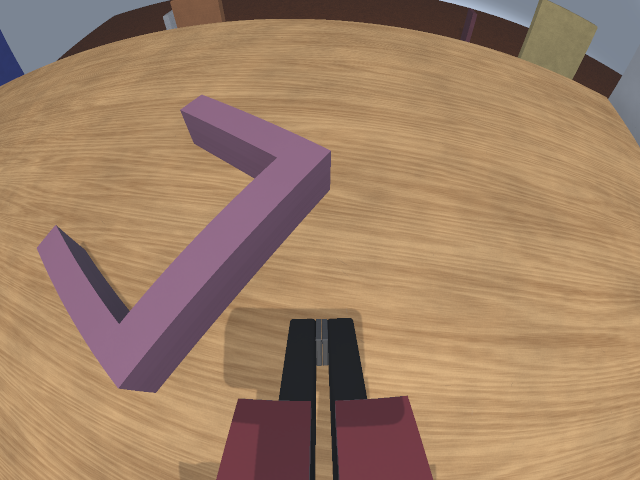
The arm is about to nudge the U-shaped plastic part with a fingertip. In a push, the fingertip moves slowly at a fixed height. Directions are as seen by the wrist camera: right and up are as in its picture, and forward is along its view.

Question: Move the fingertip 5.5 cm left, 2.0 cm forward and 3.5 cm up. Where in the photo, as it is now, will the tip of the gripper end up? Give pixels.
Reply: [216, 252]

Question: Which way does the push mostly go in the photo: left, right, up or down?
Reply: left

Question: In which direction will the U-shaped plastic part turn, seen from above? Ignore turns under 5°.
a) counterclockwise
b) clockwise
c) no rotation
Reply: c
